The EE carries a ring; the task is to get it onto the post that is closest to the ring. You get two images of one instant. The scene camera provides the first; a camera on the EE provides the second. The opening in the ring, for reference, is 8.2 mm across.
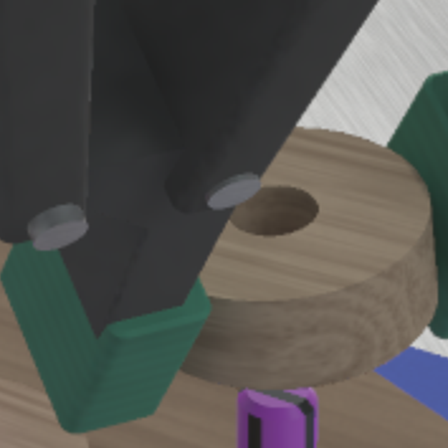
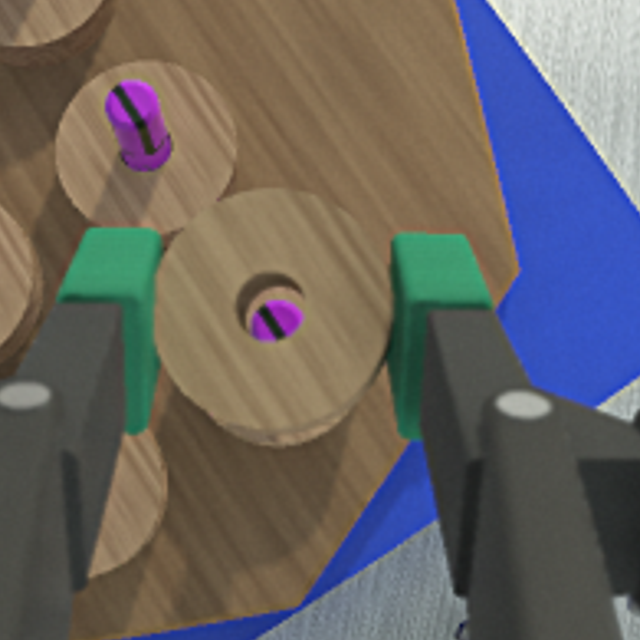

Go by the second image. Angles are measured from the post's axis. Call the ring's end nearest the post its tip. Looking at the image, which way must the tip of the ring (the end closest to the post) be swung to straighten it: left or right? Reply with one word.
left
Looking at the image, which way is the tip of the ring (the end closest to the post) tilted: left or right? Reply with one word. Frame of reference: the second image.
right
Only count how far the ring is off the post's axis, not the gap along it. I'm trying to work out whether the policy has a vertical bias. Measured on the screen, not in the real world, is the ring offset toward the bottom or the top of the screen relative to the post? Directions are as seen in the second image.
Bottom
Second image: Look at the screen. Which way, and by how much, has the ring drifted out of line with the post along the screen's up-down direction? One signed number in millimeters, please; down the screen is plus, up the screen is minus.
+0.7 mm
